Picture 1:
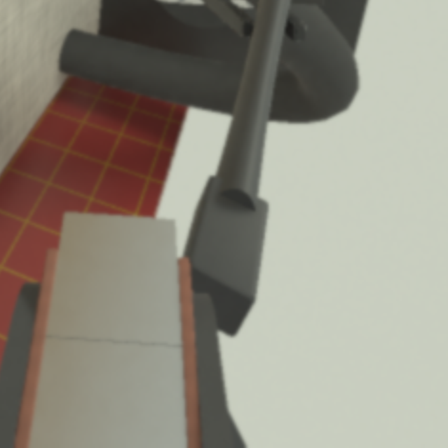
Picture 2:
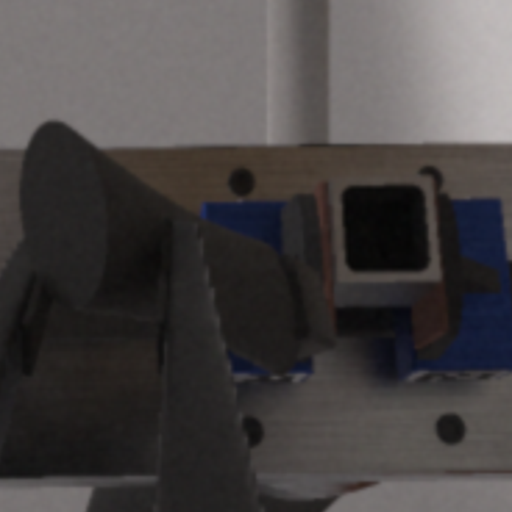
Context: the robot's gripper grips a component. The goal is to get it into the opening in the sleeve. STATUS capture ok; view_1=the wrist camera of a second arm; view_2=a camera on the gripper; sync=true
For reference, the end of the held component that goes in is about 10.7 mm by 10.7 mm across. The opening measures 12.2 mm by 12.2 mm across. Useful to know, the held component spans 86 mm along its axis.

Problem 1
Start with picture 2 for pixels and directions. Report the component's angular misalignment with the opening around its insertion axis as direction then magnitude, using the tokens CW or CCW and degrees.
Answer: CCW 11
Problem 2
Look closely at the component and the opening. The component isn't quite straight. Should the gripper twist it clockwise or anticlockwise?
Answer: clockwise
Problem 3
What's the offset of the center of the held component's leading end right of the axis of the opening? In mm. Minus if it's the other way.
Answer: -13.9
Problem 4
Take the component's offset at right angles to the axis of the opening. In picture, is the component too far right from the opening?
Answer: No
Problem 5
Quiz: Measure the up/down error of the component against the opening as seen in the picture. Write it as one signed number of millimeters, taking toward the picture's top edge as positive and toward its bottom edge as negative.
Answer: -12.5 mm
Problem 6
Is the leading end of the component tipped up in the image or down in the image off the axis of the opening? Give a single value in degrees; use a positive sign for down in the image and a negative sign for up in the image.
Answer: 0
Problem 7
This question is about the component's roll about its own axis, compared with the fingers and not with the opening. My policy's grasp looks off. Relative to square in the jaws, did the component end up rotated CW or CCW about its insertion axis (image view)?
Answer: CCW
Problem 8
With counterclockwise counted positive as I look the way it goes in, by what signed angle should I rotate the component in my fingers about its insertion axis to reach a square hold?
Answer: -11°
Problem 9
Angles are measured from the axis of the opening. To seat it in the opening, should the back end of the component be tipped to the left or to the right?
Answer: right
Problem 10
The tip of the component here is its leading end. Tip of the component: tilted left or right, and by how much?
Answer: Right by 19°
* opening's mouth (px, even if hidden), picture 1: x=118, y=253
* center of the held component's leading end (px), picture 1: x=210, y=302
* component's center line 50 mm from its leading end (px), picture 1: x=258, y=78
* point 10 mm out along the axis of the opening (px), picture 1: x=121, y=187
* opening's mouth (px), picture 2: x=385, y=228
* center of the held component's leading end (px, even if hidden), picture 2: x=292, y=318
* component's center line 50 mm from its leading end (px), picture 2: x=183, y=267
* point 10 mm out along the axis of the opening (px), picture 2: x=395, y=215
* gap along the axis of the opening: 2.0 mm
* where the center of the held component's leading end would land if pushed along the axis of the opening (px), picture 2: x=291, y=320
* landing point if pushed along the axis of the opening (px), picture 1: x=212, y=317
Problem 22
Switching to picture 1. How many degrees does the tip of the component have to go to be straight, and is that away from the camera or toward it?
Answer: 2°, away from the camera
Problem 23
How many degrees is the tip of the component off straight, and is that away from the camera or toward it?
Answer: 2°, toward the camera
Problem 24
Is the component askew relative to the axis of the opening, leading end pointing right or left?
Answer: left
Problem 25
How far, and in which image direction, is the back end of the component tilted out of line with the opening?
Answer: 19° to the right
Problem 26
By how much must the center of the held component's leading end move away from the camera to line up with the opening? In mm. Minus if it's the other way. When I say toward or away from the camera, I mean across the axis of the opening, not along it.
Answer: -13.4
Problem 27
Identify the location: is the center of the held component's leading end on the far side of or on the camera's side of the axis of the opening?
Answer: far side
